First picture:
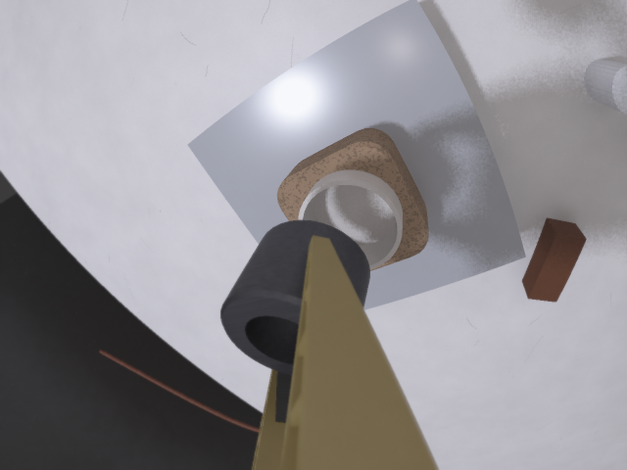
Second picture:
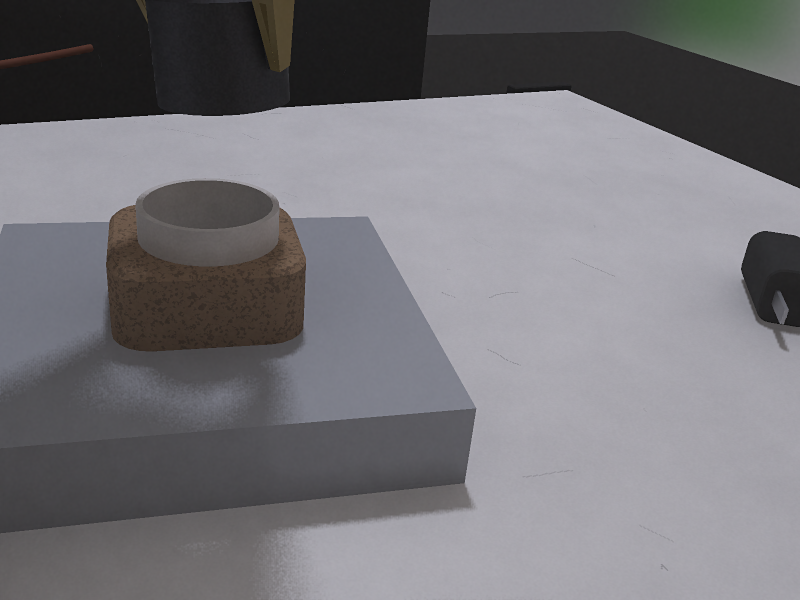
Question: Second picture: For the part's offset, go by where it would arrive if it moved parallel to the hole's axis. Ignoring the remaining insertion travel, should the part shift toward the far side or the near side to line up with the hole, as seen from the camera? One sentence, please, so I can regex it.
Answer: It should shift toward the near side.

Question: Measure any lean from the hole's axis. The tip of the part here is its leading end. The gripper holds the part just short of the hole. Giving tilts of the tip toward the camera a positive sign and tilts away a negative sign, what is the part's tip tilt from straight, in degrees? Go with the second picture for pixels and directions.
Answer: +3°

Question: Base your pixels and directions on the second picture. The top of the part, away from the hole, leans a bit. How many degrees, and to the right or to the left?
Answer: 4° to the left

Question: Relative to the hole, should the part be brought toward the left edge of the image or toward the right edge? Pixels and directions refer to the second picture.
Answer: It should be brought toward the left edge.

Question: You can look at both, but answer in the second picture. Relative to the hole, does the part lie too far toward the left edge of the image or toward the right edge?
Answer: It lies too far toward the right edge.

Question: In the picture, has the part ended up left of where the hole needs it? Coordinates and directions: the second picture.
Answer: No
